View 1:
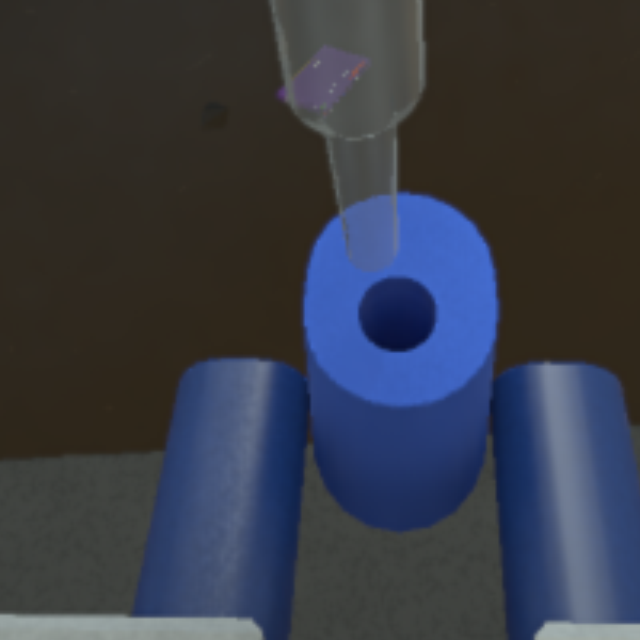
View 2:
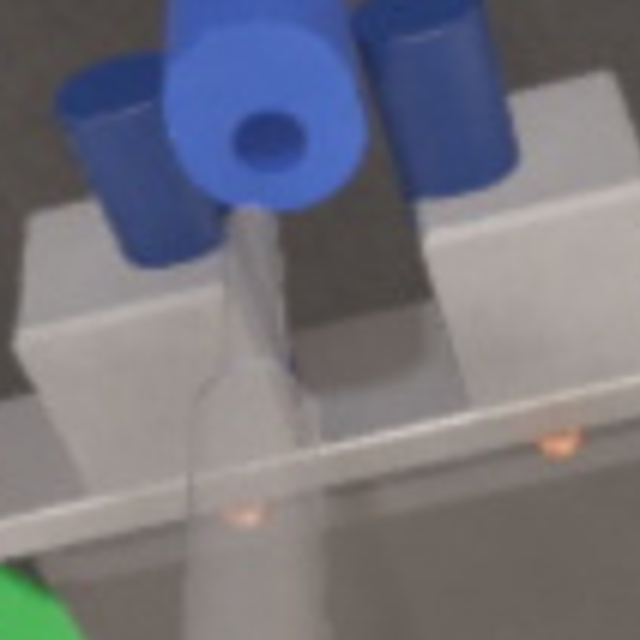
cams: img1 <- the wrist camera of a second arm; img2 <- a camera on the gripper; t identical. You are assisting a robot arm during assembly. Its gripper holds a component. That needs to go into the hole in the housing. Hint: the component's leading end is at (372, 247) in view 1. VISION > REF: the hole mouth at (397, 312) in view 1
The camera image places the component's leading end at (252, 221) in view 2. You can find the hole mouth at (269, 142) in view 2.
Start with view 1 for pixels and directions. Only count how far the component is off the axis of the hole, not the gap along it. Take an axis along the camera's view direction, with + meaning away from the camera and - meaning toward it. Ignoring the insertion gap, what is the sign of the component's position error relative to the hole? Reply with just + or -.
-
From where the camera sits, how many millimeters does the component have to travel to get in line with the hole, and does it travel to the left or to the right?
2.0 mm, to the right
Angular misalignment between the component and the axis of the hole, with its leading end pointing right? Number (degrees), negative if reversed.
3
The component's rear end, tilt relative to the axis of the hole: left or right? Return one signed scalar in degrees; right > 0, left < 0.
-3
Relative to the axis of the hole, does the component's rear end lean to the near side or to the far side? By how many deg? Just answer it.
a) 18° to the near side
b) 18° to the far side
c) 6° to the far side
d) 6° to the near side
d
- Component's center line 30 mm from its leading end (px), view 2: (255, 523)
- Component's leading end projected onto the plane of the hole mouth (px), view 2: (250, 156)
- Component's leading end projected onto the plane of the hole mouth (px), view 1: (373, 323)
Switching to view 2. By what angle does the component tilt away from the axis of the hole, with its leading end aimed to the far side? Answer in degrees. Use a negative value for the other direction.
-7
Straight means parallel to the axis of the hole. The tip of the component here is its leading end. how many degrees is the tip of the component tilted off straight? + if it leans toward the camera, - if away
+7°
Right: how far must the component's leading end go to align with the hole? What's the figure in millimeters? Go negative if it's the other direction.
1.7
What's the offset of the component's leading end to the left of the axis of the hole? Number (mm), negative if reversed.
1.7
